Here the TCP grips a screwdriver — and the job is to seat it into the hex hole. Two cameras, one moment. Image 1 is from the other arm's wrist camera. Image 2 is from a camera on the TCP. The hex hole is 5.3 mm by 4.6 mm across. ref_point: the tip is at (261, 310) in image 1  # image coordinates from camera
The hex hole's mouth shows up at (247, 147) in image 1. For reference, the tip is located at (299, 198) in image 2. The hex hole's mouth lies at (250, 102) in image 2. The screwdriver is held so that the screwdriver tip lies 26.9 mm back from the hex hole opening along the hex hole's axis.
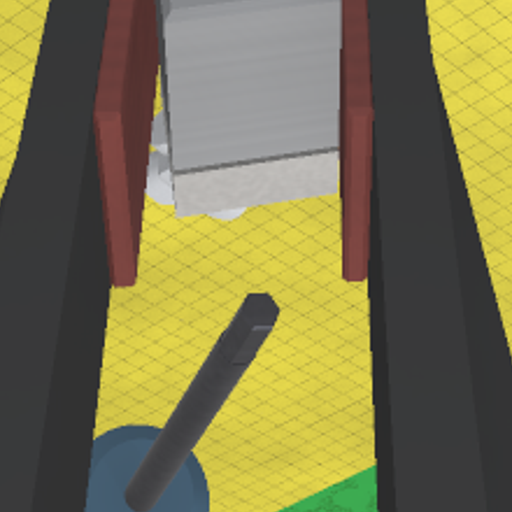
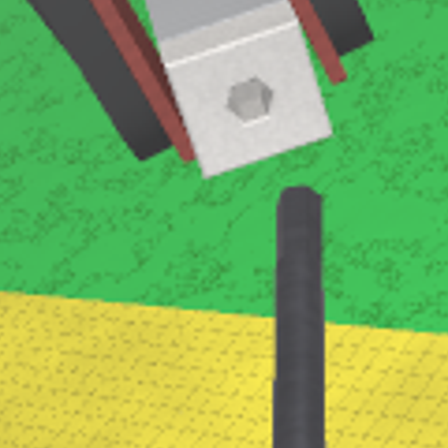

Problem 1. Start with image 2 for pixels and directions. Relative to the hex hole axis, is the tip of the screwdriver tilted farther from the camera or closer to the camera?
closer
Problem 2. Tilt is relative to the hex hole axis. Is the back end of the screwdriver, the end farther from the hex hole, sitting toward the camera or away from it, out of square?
Away from it
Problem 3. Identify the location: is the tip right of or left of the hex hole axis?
right
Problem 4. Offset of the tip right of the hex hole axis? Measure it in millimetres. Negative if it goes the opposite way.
+1.1
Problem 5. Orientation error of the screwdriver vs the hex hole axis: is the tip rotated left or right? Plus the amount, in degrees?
right, 14.3 deg
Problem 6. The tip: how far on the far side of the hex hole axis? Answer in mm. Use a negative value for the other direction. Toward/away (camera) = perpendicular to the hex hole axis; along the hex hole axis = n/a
-0.5
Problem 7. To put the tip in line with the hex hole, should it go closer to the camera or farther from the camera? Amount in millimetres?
farther, 0.5 mm
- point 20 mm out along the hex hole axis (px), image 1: (249, 268)
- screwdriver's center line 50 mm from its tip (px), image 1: (162, 461)
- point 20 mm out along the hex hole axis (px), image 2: (279, 177)
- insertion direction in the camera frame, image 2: [-0.17, -0.50, 0.85]
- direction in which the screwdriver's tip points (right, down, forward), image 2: [0.00, -0.73, 0.68]
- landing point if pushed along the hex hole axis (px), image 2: (258, 94)
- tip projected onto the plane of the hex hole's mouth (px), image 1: (258, 150)
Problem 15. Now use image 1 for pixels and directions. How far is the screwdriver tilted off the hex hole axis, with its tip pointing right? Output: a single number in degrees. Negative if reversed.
+15.3
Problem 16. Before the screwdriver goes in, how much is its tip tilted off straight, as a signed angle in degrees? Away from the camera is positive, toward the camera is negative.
-11.7°
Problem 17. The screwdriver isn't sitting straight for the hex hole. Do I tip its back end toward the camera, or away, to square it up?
Toward
